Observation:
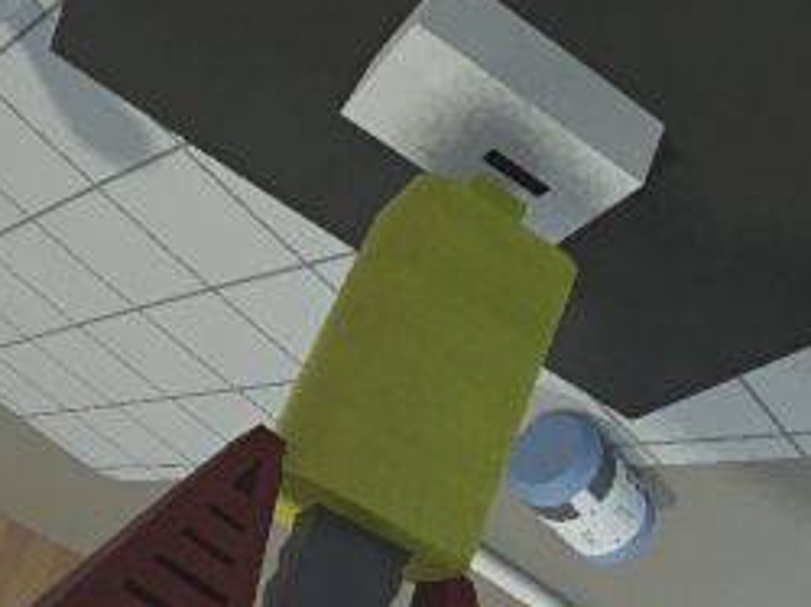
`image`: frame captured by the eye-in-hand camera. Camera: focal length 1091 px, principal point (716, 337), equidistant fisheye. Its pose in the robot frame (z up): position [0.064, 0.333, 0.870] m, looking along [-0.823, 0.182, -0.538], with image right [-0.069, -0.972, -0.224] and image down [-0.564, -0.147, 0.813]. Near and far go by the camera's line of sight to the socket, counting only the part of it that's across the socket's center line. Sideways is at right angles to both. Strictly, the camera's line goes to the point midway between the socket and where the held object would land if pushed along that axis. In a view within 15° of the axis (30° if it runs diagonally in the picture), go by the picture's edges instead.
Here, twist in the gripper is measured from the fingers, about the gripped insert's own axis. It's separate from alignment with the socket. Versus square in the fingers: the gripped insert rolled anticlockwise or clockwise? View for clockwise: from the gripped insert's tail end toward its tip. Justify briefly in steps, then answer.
Across its tip, its midline runs from (474, 174) to (522, 207)
Square in the fingers, that would run from (478, 172) to (518, 210)
So it's rolled about 14° anticlockwise
=> anticlockwise
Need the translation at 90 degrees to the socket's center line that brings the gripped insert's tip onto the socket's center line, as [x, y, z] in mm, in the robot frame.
[1.3, -1.9, 0.0]
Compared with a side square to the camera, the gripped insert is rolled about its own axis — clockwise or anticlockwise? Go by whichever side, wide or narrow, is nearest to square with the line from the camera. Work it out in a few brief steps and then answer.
Across its tip, its midline runs from (474, 174) to (522, 207)
Square to the camera, that would run from (471, 178) to (526, 203)
So it's rolled about 16° clockwise
=> clockwise
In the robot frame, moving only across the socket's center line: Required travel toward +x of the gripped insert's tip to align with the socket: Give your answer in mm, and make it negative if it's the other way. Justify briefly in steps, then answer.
Move to the right ≈ 1.1 mm, along [-0.48, -0.88, 0.00]
Move away from the viewer ≈ -2.0 mm, along [-0.88, 0.48, 0.00]
x: 1.1 × -0.48 + -2.0 × -0.88 = 1.2 mm
=> 1.2
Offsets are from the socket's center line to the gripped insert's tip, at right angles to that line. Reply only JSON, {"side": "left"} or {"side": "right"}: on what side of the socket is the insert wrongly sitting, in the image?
{"side": "left"}
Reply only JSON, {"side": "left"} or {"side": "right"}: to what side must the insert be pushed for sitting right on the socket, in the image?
{"side": "right"}
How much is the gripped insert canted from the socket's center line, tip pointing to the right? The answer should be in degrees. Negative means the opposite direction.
0
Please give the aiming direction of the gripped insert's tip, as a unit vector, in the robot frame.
[0.01, 0.00, -1.00]
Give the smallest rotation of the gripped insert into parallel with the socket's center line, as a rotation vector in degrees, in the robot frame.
[0, 0, 0]
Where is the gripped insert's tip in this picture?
(498, 191)
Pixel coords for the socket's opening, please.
(516, 173)
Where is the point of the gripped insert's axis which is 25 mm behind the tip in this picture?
(426, 355)
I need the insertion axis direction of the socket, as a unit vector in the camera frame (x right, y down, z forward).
[0.22, -0.81, 0.54]
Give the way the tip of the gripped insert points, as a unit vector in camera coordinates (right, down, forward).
[0.23, -0.82, 0.53]
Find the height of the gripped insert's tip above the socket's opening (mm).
2.2
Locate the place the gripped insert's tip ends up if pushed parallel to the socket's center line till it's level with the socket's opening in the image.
(504, 178)
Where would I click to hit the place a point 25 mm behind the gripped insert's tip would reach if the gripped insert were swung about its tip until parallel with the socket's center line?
(426, 354)
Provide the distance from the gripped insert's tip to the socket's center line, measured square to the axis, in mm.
2.3
